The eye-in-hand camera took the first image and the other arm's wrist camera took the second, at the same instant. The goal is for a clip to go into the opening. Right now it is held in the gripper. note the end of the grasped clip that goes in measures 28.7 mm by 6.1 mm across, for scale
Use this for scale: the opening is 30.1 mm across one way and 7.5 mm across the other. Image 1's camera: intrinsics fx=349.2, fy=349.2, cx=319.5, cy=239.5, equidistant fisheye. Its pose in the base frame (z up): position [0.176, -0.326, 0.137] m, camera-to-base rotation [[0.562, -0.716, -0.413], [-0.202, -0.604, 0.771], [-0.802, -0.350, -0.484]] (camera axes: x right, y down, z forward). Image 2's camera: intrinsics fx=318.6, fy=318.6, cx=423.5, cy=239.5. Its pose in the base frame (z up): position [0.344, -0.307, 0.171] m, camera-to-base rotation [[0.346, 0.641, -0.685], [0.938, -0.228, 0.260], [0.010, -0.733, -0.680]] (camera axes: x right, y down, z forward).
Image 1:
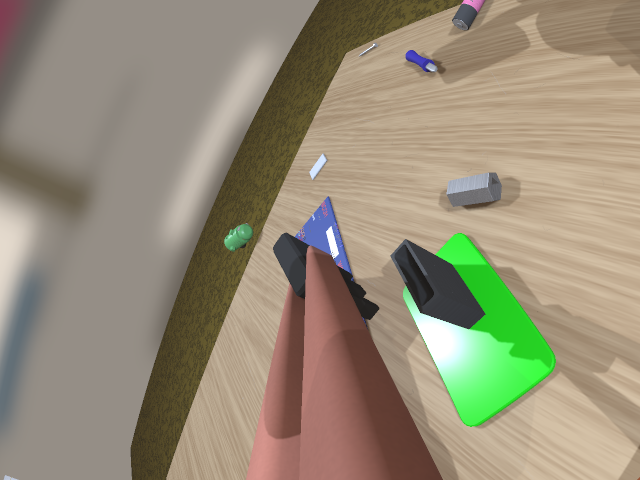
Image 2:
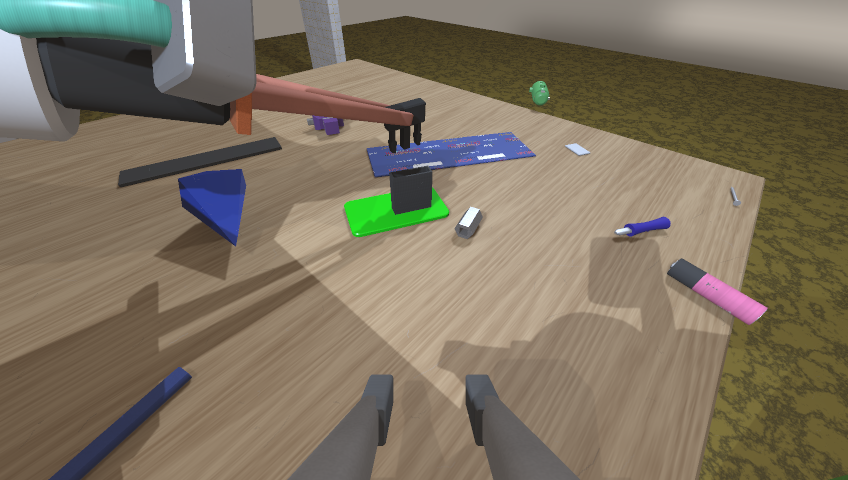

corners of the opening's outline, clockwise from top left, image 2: (391, 173), (427, 166), (430, 171), (394, 177)
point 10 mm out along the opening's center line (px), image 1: (395, 265)
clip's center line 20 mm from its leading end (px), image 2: (405, 124)
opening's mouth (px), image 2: (410, 172)
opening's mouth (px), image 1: (412, 273)
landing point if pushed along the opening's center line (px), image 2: (405, 160)
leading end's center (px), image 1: (359, 295)
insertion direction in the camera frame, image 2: [-0.01, 0.73, 0.68]
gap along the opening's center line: 11 mm
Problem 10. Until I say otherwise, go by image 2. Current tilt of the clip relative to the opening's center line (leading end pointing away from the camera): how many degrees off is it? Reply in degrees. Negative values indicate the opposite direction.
6.3
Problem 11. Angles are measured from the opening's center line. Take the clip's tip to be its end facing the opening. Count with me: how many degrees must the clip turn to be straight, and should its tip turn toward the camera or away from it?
6.3 degrees, toward the camera.
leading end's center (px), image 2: (405, 147)
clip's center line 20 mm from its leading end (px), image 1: (323, 277)
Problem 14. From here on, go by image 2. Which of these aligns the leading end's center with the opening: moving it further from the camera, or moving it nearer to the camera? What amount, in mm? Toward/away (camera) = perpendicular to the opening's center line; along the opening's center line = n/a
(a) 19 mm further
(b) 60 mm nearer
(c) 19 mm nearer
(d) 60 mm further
c
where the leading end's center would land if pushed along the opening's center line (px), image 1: (379, 302)
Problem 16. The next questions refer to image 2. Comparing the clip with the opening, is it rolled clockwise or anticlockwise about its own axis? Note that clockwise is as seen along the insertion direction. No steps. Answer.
anticlockwise
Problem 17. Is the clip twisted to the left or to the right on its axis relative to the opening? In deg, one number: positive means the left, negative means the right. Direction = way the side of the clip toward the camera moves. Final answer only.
-13.4
